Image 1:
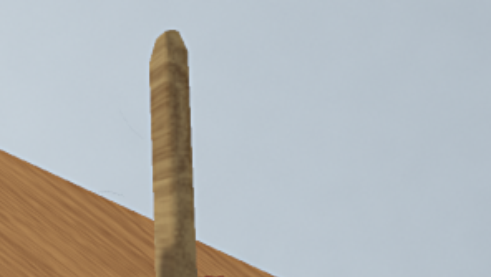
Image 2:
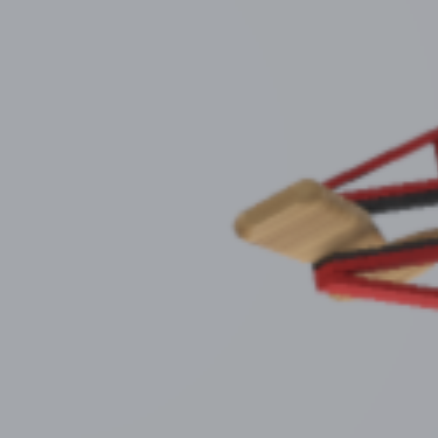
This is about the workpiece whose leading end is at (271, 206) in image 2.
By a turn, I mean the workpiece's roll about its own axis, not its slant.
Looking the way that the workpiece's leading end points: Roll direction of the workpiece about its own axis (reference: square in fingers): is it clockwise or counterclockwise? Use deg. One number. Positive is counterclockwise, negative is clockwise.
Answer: -16
